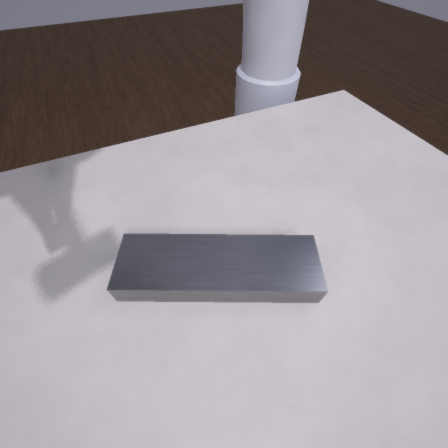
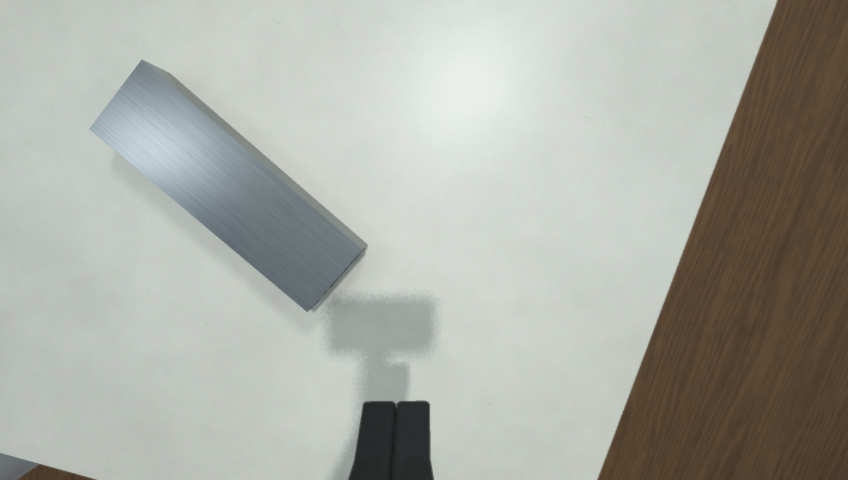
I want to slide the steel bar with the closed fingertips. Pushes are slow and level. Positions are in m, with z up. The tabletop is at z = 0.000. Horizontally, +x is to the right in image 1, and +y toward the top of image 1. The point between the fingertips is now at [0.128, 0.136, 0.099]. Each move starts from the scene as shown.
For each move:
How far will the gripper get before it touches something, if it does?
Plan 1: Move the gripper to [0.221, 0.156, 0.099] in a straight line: All the way
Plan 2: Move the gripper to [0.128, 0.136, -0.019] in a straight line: About 0.097 m
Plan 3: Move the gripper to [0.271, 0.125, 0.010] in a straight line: About 0.146 m
